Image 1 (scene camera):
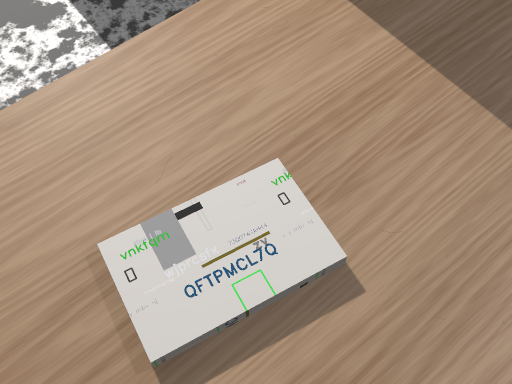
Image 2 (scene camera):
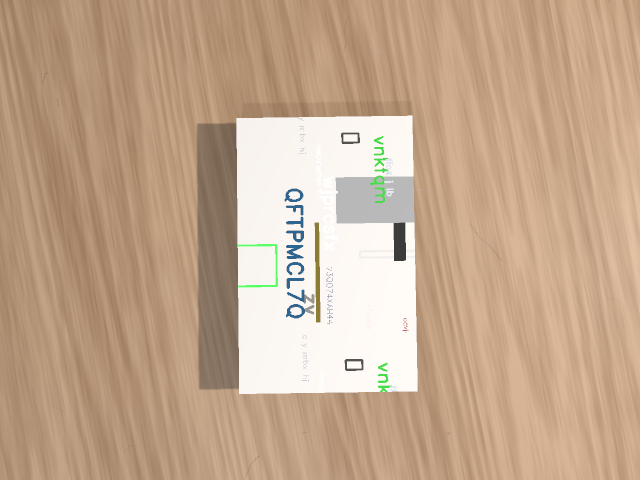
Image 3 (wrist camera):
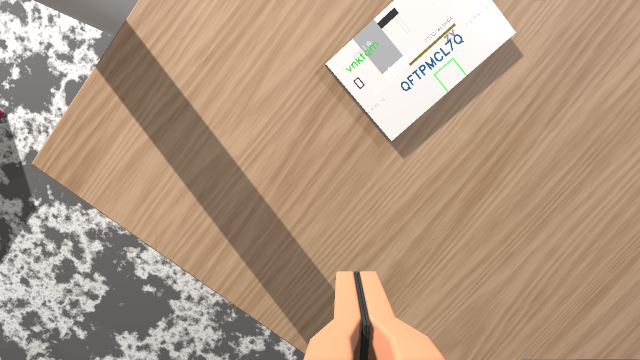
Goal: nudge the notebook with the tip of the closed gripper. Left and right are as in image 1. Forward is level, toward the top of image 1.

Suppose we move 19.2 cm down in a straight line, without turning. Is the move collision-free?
No
